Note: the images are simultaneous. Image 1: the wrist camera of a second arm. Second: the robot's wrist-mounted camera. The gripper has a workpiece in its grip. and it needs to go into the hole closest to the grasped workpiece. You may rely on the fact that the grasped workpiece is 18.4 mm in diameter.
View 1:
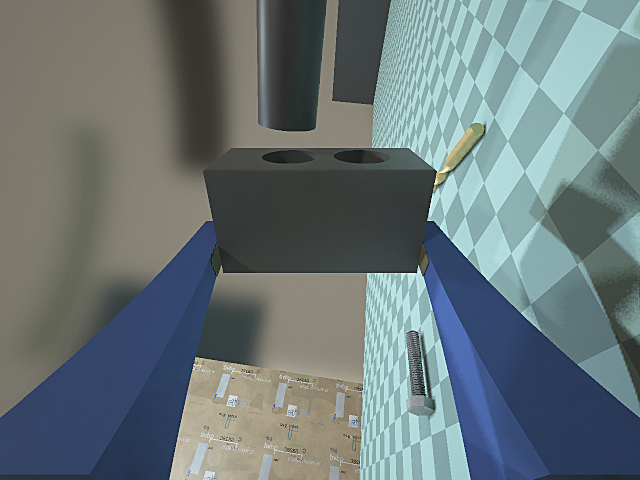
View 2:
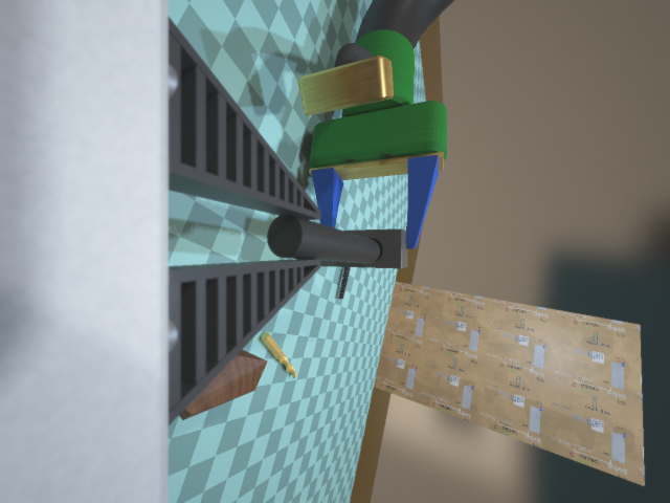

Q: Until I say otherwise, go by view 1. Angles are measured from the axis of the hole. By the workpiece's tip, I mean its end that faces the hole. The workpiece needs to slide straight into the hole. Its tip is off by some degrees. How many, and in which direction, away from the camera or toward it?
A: 4 degrees, away from the camera.

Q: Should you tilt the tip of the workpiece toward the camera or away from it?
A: toward

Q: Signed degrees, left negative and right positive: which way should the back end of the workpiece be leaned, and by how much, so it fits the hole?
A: -5°
